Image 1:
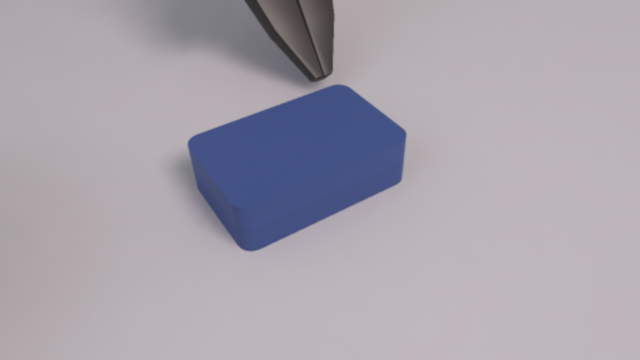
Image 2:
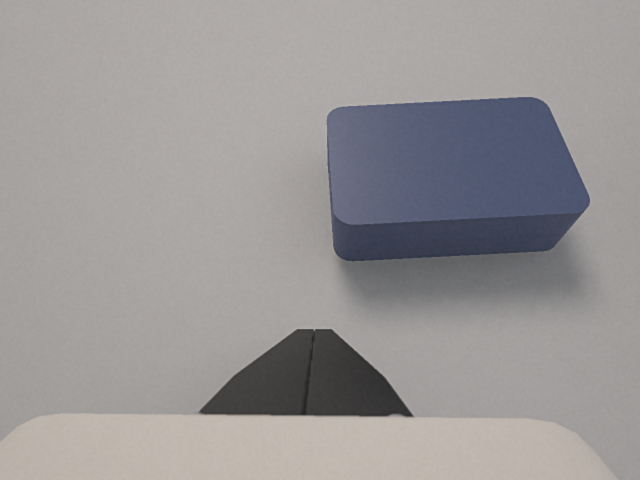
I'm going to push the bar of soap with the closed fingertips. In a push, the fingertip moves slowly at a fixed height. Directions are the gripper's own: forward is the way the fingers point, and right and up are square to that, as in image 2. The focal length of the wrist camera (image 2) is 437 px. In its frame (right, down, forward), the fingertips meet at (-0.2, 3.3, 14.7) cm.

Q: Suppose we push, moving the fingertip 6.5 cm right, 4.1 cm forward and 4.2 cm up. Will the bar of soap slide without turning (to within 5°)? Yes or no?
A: No

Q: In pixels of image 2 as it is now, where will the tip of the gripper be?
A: (479, 197)

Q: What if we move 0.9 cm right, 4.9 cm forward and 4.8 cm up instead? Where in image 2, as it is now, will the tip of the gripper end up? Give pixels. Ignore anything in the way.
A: (338, 183)
